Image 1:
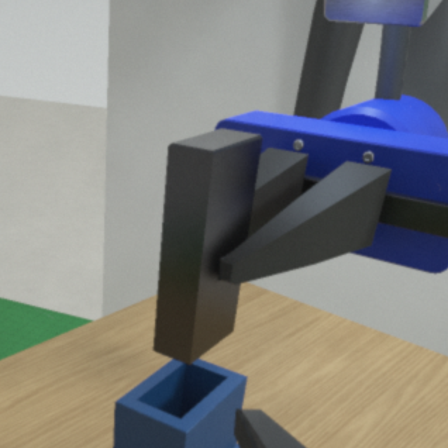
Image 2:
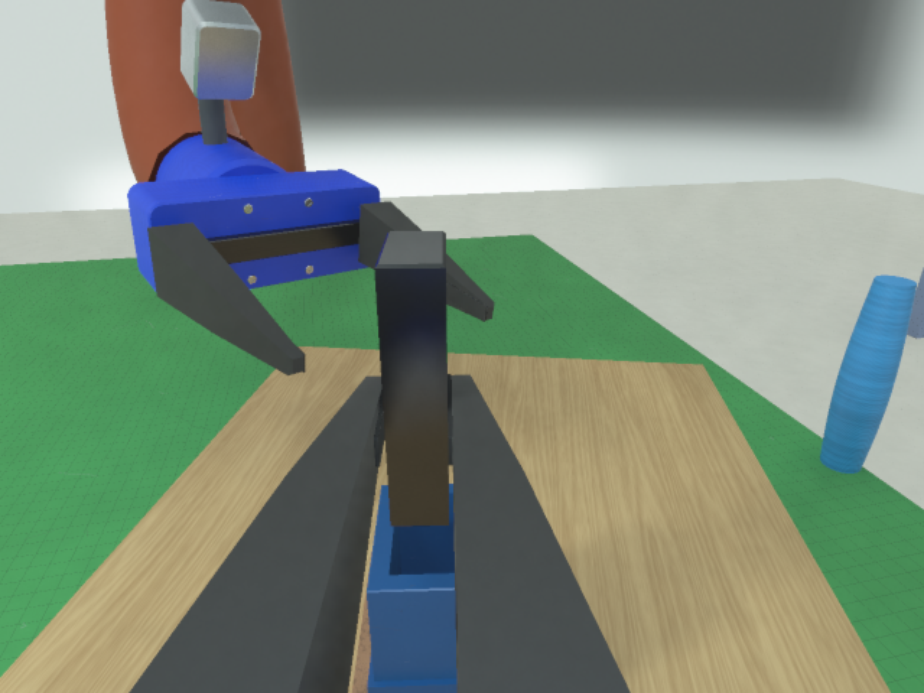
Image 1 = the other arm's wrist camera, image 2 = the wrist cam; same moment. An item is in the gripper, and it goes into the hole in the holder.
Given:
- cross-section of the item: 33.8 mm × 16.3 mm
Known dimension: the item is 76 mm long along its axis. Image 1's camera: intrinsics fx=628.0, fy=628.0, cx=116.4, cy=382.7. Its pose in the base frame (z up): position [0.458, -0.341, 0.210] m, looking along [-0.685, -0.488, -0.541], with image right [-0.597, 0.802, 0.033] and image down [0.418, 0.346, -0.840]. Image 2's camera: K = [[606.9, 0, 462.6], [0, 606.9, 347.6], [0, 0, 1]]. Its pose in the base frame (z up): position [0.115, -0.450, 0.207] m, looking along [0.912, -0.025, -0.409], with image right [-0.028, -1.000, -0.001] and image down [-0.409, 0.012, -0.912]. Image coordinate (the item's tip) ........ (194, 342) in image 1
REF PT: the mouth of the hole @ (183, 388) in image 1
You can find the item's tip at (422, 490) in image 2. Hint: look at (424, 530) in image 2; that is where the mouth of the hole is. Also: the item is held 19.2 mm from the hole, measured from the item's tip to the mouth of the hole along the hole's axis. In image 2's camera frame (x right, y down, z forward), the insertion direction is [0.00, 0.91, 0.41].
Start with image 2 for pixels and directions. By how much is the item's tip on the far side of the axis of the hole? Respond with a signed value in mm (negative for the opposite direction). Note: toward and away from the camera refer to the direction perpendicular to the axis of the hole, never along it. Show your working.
Image 2: tip at (422, 490), hole at (424, 530)
Image 1: tip at (194, 342), hole at (183, 388)
Let g be the gap along the axis, d the offset away from image 2's camera, and s the offset to the right in image 2
s ≈ -0.4 mm
In image 2 it looks 11.7 mm out along the axis: 0.76 g + 0.65 d = 11.7
In image 1 it looks 18.1 mm out along the axis: 0.84 g - 0.49 d + 0.23 s = 18.1
Solving: g = 19.1 mm, d = -4.4 mm
So: -4.4
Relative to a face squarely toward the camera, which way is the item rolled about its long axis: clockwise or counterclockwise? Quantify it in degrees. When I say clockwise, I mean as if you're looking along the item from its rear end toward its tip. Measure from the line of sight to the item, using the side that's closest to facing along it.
3° clockwise
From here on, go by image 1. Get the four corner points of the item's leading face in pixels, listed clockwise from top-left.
(155, 352), (199, 322), (230, 333), (189, 365)
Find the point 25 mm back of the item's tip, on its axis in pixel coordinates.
(201, 283)
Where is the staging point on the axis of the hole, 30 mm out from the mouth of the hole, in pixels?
(190, 321)
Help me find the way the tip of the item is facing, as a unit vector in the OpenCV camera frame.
[-0.03, 0.84, 0.54]
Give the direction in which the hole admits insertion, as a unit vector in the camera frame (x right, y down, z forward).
[-0.03, 0.84, 0.54]
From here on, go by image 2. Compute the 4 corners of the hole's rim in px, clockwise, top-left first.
(396, 494), (454, 493), (457, 573), (388, 575)
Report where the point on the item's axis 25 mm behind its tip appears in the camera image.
(419, 419)
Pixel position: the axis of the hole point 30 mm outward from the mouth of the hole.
(422, 452)
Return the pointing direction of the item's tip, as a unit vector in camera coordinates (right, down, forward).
[0.00, 0.91, 0.41]
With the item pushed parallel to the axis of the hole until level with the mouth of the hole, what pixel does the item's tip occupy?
(423, 539)
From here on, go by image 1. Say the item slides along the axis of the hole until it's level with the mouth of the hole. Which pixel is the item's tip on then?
(189, 383)
